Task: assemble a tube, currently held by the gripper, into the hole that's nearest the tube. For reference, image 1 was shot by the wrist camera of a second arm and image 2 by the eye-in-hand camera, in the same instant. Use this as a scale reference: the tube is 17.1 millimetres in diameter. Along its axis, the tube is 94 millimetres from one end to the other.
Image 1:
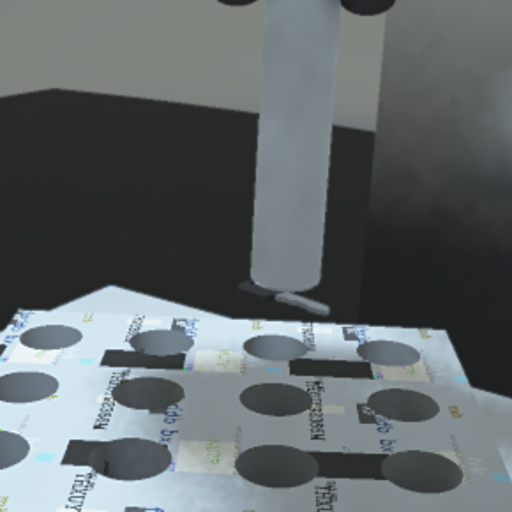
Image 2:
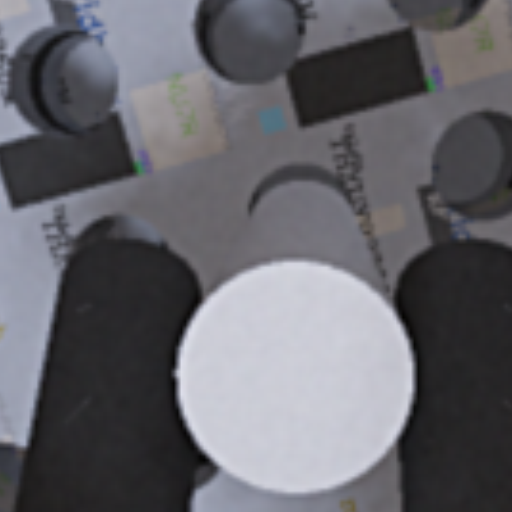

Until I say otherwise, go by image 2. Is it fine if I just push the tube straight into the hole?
Yes. It's lined up and straight, so push it straight in.
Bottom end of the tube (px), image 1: (285,281)
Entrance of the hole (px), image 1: (276,399)
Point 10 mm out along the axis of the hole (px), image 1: (278,364)
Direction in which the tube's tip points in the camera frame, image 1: [-0.07, 0.90, 0.43]
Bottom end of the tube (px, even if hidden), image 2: (302,237)
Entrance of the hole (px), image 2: (301,217)
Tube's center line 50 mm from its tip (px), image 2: (300,288)
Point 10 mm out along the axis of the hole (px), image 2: (301,223)
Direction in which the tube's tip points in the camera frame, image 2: [0.00, -0.19, 0.98]
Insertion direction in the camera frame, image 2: [0.00, -0.19, 0.98]
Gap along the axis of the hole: 3.27 cm
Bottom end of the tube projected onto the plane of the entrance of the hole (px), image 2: (303,217)
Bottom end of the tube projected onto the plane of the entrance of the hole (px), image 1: (277,399)
